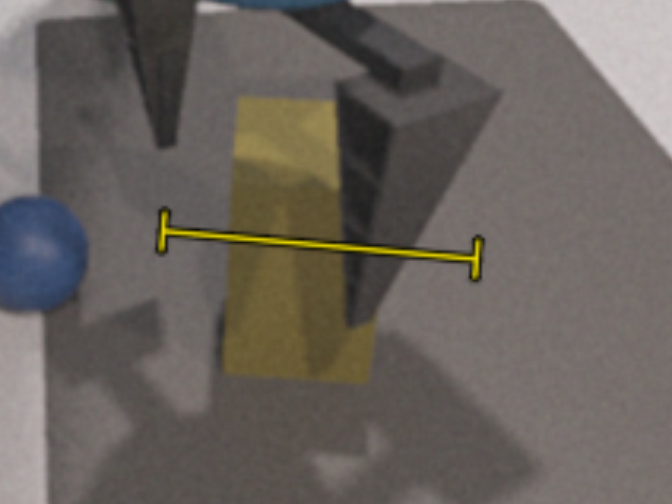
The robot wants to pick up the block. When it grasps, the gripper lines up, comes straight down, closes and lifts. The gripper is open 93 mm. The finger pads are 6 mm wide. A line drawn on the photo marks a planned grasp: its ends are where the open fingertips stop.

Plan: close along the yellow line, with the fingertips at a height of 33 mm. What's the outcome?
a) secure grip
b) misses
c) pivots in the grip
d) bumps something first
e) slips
a
